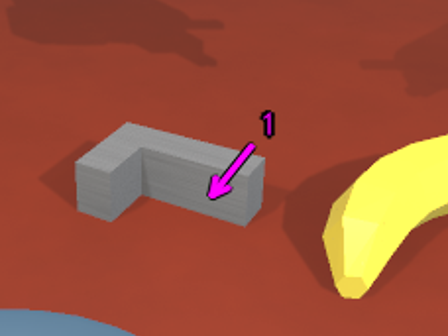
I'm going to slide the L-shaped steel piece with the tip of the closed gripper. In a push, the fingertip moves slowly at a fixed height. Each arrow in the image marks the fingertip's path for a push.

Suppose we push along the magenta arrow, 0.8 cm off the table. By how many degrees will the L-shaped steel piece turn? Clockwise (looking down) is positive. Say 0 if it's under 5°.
32
